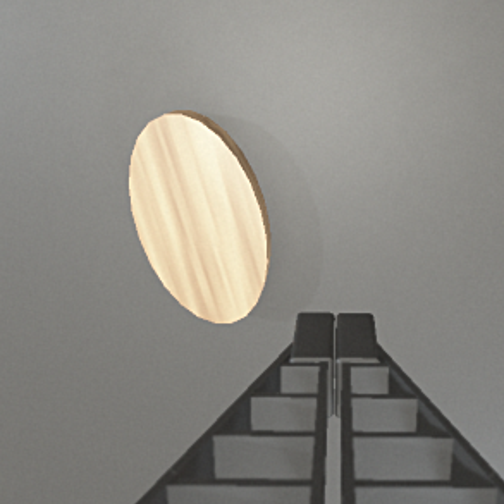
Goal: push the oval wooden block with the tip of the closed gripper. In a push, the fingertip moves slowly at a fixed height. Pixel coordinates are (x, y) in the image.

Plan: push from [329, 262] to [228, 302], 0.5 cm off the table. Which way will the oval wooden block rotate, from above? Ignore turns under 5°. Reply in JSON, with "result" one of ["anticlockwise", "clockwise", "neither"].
{"result": "clockwise"}

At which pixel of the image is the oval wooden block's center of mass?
[203, 219]

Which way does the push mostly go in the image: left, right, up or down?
left
